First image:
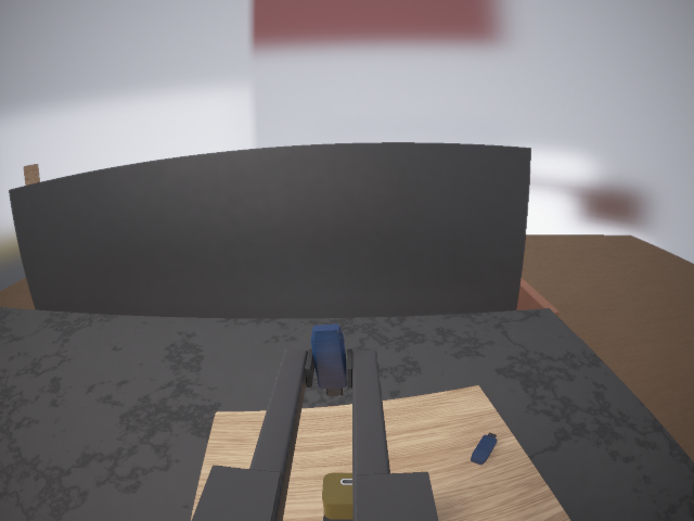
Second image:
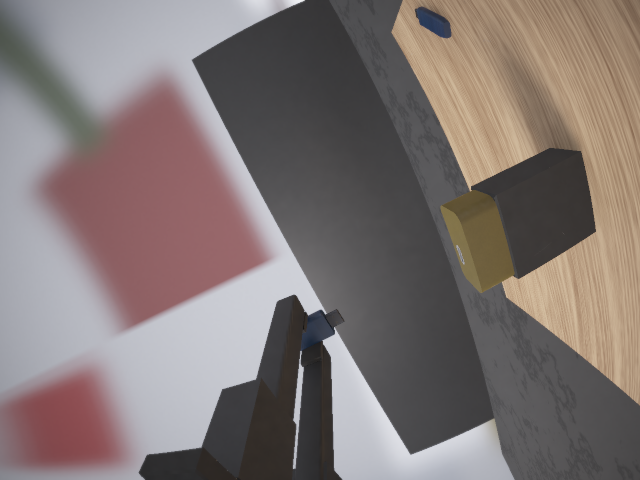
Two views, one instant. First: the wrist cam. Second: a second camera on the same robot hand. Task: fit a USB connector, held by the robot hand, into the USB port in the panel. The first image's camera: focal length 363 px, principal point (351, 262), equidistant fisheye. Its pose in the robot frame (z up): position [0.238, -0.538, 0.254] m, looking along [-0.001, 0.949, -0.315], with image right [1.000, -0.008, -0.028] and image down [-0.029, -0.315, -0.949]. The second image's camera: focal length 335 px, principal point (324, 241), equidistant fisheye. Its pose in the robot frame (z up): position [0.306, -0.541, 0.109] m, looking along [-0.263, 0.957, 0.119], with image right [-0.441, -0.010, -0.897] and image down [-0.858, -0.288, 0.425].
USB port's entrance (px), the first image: (349, 481)
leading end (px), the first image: (335, 394)
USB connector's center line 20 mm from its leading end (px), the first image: (330, 363)
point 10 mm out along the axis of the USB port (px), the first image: (349, 471)
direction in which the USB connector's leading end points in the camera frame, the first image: [0.08, 0.93, 0.35]
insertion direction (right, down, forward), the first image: [0.03, 0.95, 0.31]
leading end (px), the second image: (340, 315)
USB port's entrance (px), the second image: (460, 254)
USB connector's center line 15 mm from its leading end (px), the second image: (314, 328)
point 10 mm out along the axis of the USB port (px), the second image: (442, 263)
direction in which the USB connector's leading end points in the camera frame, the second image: [0.87, -0.48, -0.10]
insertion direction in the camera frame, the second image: [0.90, -0.43, -0.12]
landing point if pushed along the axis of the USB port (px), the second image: (459, 259)
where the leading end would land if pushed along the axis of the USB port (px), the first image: (340, 474)
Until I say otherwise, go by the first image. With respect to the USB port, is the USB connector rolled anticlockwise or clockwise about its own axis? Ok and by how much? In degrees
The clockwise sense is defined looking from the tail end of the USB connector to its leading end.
0 deg
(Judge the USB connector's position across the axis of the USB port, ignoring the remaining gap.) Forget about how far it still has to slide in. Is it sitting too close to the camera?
No
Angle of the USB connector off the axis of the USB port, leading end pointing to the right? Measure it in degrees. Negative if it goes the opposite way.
3
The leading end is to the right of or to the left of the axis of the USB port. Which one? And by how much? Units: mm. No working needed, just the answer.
5 mm left
